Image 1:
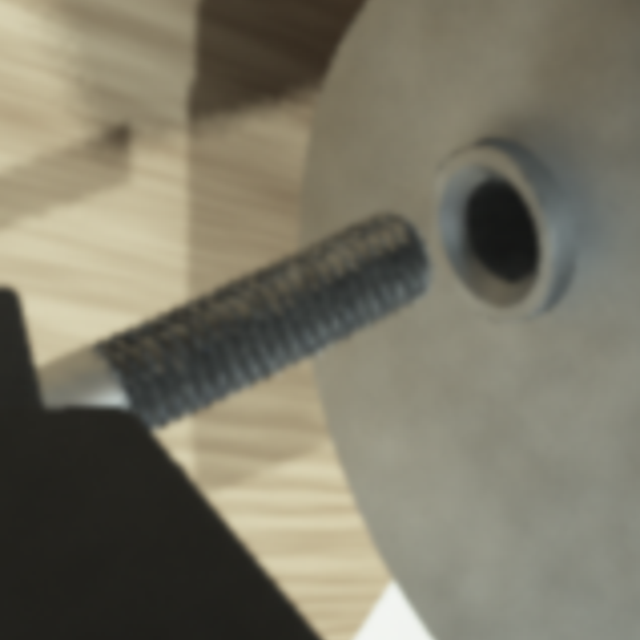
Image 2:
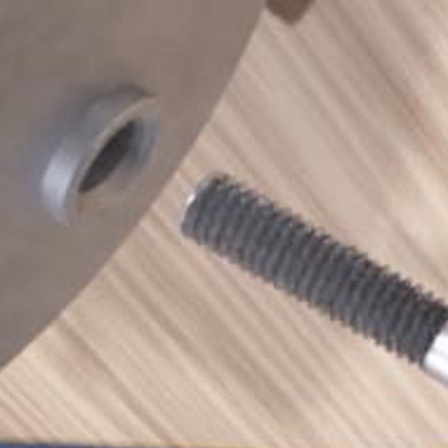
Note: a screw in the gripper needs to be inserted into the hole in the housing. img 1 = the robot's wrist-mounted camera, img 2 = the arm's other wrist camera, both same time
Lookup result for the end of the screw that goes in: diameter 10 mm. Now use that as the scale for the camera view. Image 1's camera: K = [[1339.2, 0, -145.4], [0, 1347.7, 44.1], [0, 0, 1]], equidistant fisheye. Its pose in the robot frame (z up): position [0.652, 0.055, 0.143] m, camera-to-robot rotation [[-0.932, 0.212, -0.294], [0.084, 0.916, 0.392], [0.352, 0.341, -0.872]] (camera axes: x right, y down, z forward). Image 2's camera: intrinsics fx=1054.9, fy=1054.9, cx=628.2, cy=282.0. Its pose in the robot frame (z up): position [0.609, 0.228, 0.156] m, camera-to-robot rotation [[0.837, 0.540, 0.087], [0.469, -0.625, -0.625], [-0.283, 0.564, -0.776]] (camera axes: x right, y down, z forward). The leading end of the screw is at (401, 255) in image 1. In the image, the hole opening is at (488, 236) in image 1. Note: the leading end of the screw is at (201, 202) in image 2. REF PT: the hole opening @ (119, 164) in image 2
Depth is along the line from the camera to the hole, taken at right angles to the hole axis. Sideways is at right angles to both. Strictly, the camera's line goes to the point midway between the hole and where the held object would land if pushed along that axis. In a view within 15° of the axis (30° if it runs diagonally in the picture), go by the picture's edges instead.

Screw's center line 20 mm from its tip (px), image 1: (240, 334)
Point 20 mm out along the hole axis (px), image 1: (339, 297)
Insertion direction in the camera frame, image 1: [0.93, -0.21, 0.29]
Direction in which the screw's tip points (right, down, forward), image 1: [0.92, -0.29, 0.28]
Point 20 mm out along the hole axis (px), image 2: (259, 252)
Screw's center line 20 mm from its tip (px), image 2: (340, 281)
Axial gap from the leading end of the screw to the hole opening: 10.3 mm
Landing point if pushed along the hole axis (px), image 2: (130, 157)
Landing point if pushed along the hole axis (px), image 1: (474, 226)

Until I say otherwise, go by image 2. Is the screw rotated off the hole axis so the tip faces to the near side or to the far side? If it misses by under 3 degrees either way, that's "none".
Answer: Far side

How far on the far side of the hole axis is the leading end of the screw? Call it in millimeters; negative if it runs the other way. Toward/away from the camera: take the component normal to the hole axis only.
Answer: 1.6

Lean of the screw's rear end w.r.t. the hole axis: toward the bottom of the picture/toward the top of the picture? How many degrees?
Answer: Up, 2 degrees

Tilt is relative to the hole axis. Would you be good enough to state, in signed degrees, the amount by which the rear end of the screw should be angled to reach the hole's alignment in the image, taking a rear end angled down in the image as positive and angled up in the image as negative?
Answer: +2°
